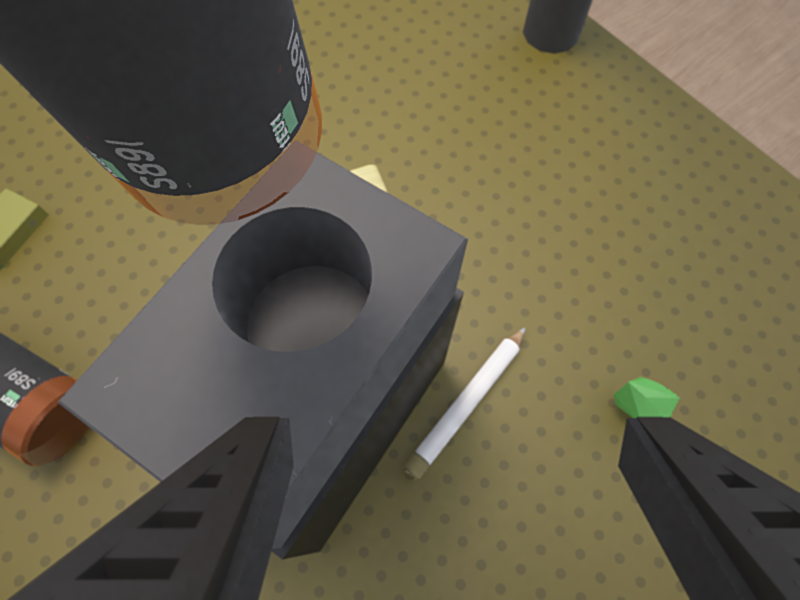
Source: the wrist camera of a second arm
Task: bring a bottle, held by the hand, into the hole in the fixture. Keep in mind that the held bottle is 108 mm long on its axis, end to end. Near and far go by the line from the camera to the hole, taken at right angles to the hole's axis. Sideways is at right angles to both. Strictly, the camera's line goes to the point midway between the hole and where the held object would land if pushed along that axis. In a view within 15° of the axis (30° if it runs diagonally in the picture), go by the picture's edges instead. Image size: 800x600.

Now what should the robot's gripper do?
Swing the bottle's top 4° to the right and 3° away from the viewer, pivoting on its bottom. Move the bottle 3.1 mm to the right and 4.4 mm toward the viewer. Then slide it straight in.
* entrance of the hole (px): [292, 275]
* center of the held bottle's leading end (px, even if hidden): [220, 134]
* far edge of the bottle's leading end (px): [191, 65]
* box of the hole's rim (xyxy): [212, 207, 371, 351]
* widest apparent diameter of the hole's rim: 161 px
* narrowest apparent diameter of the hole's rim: 142 px
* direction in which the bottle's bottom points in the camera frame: [0.04, 0.31, 0.95]

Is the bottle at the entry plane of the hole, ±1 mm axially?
no
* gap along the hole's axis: 67.6 mm
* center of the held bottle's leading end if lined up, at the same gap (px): [240, 144]
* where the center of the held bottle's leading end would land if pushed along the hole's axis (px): [279, 267]
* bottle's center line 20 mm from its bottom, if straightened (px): [190, 65]
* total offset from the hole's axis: 5.4 mm
